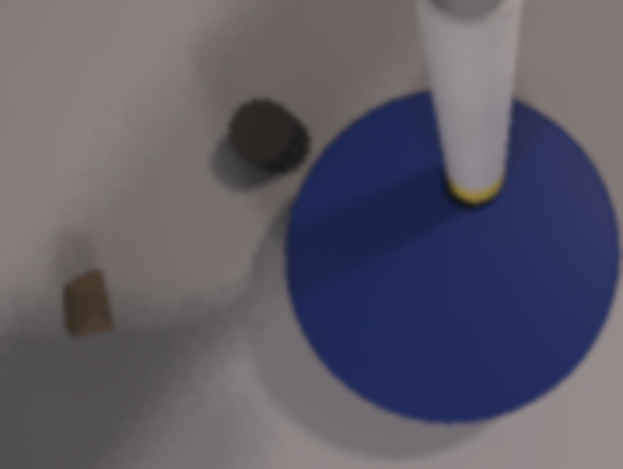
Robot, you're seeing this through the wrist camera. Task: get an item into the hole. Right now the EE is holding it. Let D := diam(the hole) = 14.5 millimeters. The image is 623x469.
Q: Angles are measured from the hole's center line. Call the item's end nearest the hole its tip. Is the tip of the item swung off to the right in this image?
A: No.
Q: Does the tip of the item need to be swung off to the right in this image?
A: Yes.
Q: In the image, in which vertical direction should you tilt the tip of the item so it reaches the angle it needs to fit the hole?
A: Up
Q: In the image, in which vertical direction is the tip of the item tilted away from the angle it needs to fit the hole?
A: Down
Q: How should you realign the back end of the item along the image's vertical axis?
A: Tilt it down
